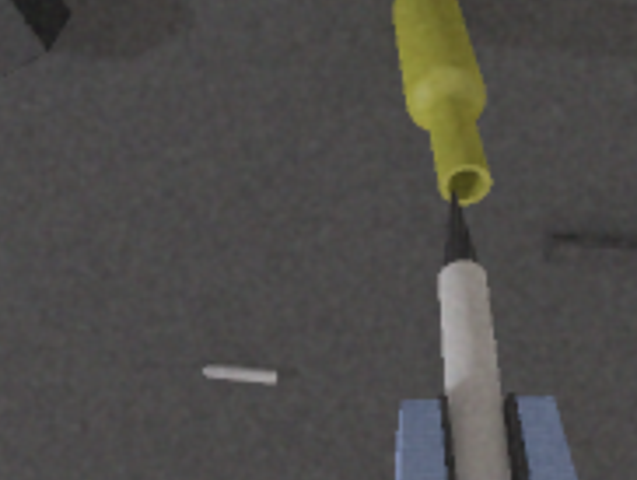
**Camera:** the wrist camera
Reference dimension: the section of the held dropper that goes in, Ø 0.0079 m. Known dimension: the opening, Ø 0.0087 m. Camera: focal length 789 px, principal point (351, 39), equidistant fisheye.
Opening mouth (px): (465, 184)
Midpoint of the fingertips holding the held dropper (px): (472, 419)
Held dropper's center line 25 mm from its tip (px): (461, 266)
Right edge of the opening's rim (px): (483, 180)
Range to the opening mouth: 18.4 cm
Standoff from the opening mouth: 3.0 mm
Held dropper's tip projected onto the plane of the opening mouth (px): (451, 185)

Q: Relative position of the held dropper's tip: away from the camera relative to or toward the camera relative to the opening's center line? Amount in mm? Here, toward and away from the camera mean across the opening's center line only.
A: Toward, 0.8 mm

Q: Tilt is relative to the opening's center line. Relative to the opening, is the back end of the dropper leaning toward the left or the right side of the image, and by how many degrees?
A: Toward the left side, 3 degrees

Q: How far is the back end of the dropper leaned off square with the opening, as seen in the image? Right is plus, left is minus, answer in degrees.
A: -3°

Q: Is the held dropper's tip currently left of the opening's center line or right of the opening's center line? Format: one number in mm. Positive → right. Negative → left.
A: -3.1

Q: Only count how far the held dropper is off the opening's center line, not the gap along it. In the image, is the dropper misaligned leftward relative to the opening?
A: Yes

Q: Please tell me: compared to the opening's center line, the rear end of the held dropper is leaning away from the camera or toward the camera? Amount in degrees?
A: Toward, 4°

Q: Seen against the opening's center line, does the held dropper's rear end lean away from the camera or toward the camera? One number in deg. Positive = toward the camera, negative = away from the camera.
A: 4
